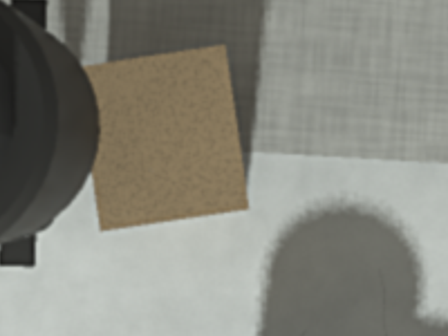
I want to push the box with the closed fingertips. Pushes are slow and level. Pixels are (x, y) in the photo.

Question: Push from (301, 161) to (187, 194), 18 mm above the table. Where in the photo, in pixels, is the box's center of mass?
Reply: (169, 140)

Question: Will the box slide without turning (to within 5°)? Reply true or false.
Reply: false
